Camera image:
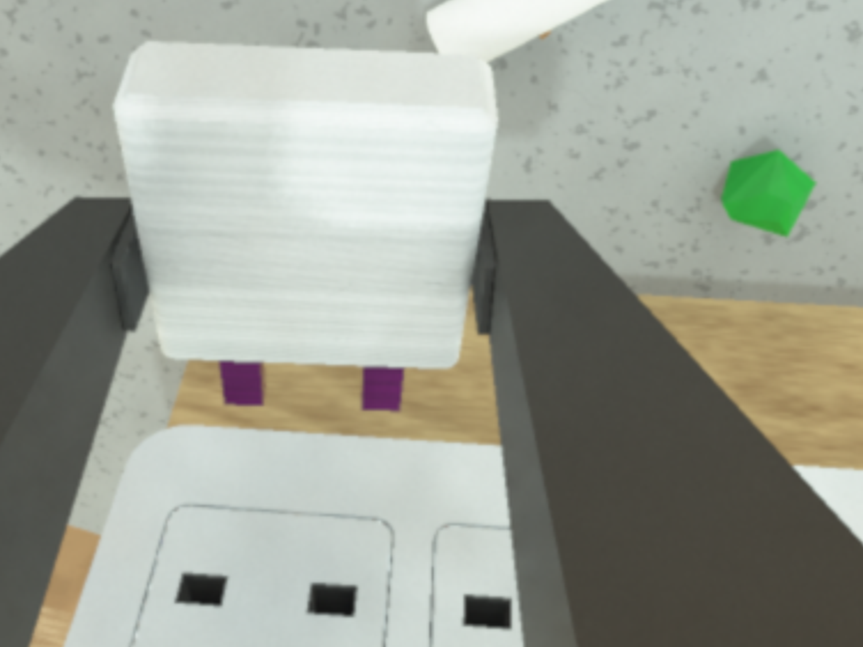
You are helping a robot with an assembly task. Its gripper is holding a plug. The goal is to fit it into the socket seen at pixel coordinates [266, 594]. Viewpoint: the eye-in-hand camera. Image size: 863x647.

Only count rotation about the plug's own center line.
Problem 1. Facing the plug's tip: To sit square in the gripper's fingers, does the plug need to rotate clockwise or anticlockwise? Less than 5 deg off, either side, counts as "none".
none
